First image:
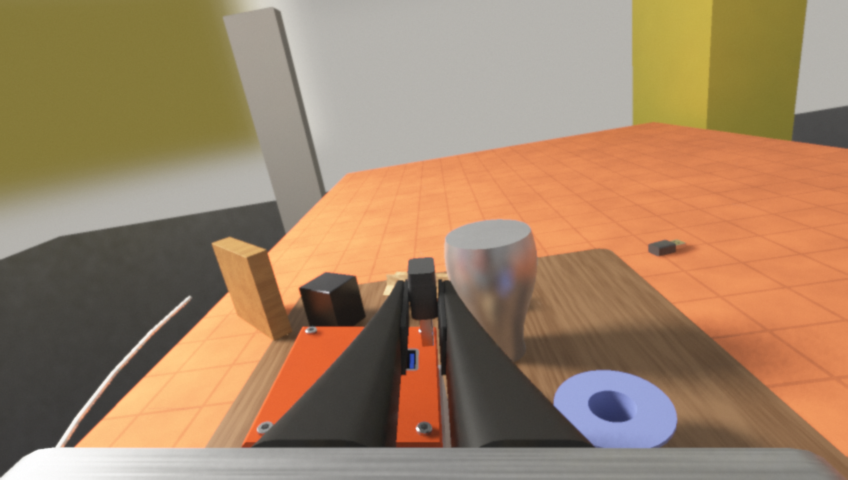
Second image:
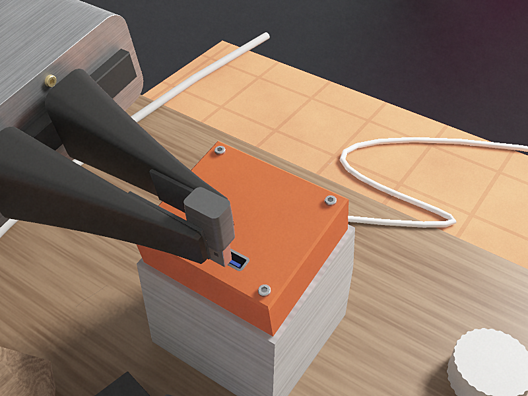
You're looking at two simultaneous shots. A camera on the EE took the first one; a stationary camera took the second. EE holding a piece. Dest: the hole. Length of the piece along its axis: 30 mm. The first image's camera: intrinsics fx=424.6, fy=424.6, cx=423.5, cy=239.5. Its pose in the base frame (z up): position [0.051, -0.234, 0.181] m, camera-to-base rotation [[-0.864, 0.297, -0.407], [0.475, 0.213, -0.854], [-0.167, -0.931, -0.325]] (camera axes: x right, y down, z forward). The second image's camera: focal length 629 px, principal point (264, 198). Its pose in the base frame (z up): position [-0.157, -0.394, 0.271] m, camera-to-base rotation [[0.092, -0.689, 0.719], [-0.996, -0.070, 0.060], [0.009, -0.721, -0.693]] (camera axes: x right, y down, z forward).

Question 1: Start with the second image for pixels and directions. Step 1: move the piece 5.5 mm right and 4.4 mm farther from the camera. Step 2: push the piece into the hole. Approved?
Not yet. Tilt the piece's tail end 3° left and 4° closer to the camera, pivoting on its tip. Then make that move, and slide it straight in.
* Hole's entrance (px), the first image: (409, 359)
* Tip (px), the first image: (427, 337)
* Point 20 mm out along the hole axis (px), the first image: (409, 313)
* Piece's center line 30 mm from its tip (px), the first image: (420, 265)
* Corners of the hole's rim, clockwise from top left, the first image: (404, 350), (416, 350), (415, 368), (402, 368)
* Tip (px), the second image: (215, 256)
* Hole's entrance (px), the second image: (230, 257)
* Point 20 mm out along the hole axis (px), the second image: (223, 228)
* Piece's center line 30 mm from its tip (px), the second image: (206, 202)
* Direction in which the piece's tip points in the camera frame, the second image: [0.04, 0.67, 0.74]
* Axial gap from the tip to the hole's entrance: 9.8 mm
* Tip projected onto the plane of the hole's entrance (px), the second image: (219, 270)
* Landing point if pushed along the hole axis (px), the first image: (427, 359)
